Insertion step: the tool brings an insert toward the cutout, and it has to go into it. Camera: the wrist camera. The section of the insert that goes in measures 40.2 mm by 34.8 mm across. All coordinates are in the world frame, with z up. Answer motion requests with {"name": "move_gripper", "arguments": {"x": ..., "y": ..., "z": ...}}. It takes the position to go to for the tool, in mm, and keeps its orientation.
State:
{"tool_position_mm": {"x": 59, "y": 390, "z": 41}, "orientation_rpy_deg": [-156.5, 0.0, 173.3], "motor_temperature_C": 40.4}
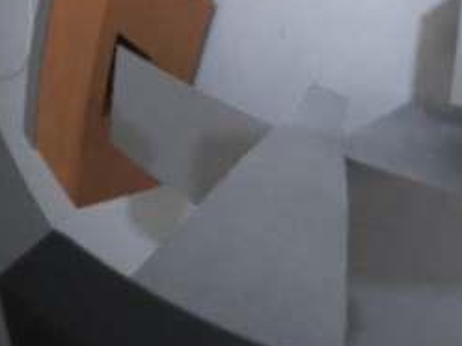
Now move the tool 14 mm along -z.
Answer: {"name": "move_gripper", "arguments": {"x": 59, "y": 390, "z": 27}}
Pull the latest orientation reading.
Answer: [-156.5, 0.0, 173.3]
